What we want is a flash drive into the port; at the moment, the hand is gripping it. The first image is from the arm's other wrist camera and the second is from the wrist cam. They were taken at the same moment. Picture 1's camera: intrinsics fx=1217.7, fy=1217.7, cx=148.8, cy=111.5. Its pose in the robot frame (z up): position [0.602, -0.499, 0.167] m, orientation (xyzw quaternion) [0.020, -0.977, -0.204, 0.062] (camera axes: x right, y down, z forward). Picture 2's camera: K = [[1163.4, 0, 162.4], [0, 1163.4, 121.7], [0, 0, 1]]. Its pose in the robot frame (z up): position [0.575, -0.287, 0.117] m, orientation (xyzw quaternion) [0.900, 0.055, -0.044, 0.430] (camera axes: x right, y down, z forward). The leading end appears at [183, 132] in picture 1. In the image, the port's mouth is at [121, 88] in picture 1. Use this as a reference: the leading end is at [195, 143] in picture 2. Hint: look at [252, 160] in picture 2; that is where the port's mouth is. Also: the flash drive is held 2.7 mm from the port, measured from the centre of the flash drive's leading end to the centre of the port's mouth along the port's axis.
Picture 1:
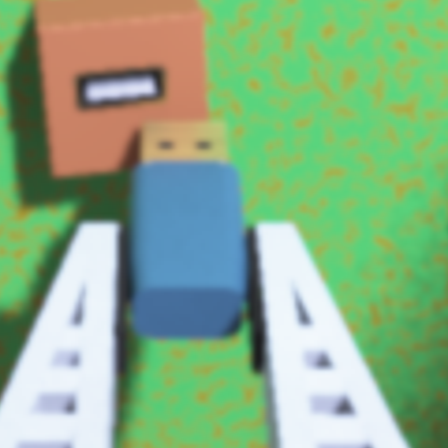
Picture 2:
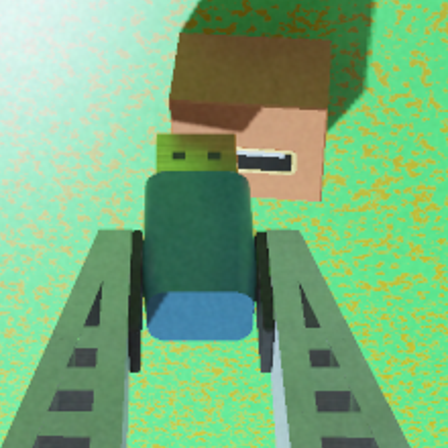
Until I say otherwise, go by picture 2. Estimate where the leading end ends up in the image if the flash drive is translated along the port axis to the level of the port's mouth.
[197, 130]
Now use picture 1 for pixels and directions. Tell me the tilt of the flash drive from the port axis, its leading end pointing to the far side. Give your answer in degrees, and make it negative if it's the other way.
-11.4
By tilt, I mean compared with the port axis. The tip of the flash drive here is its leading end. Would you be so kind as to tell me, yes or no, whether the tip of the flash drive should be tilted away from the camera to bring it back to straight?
Yes
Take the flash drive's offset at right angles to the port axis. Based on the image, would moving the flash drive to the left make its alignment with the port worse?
No
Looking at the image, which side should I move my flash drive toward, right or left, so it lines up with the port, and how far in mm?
Left, 7 mm
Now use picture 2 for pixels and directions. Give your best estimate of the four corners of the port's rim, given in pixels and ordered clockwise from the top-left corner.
[213, 148], [292, 153], [291, 172], [214, 167]
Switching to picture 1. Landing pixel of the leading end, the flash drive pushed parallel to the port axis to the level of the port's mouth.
[181, 124]
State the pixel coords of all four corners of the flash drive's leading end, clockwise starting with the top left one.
[142, 120], [225, 120], [224, 144], [142, 144]
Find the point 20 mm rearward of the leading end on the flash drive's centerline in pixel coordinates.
[186, 226]
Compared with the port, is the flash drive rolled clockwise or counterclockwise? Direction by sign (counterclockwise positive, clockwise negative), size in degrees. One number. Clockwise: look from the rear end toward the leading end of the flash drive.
-2.5
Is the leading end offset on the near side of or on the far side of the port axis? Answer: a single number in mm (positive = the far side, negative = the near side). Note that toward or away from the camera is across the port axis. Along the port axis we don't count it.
8
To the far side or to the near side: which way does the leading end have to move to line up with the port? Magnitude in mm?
8 mm to the near side
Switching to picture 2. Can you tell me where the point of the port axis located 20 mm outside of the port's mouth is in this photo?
[241, 268]
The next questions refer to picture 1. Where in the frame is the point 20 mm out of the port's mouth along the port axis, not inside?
[135, 147]
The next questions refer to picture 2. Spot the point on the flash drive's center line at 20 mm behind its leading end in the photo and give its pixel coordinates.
[198, 233]
